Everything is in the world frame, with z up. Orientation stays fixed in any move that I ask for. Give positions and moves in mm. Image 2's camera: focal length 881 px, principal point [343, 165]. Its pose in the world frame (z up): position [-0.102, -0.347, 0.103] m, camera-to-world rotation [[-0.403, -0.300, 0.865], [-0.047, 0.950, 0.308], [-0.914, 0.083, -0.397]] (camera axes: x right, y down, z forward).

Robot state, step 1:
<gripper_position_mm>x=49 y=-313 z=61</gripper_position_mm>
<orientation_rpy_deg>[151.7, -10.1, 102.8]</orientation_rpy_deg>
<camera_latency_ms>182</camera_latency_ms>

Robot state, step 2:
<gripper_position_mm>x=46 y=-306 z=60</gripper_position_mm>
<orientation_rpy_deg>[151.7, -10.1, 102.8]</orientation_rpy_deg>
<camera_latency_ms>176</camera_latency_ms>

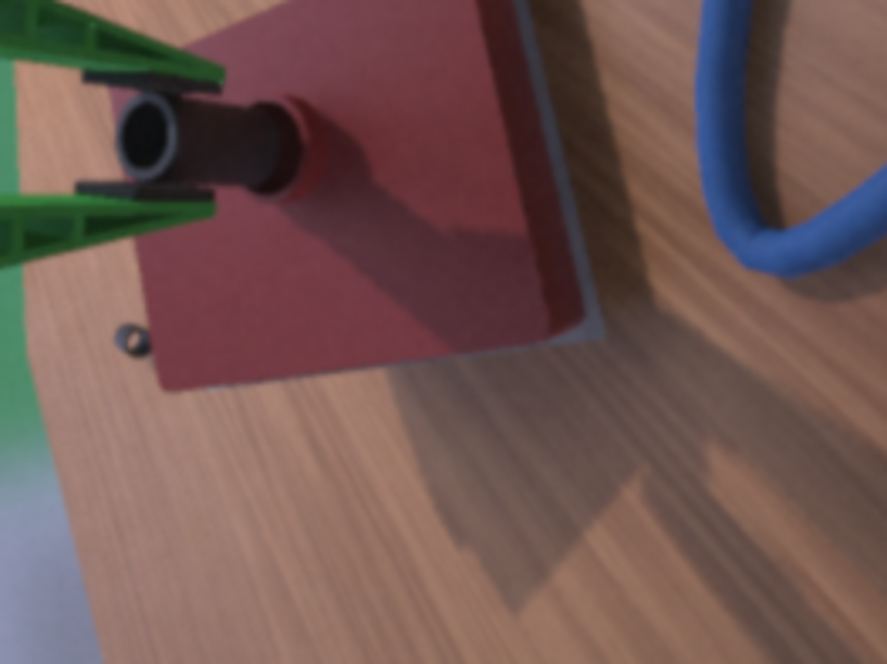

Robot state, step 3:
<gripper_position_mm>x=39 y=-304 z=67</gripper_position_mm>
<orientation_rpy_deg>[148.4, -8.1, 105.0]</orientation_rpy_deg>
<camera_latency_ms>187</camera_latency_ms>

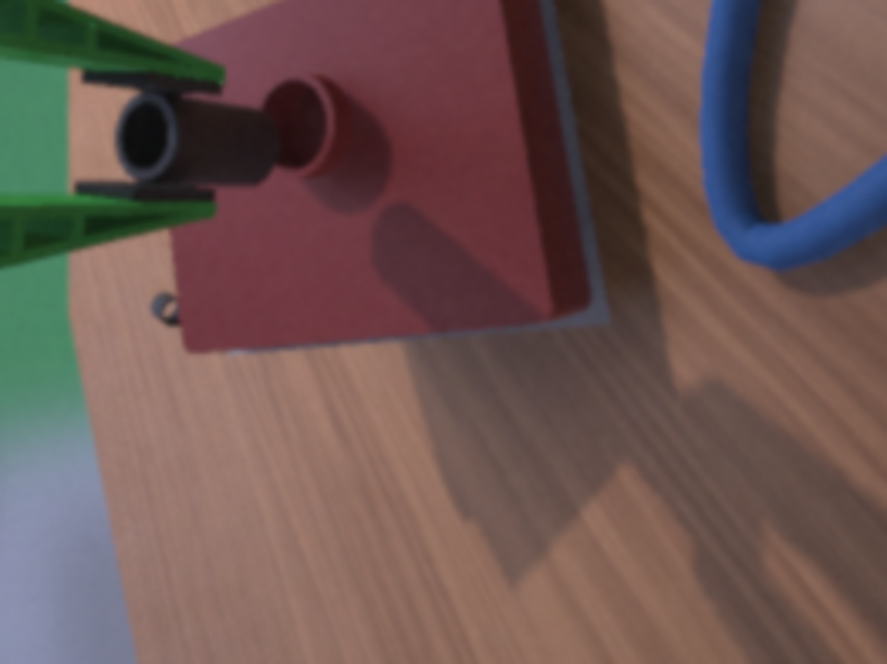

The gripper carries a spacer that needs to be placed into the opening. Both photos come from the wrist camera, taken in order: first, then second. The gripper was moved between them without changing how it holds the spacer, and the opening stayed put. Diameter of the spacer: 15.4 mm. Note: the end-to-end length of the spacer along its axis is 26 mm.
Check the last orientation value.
[148.4, -8.1, 105.0]

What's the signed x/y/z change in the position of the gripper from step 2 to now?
x=-7 y=2 z=7
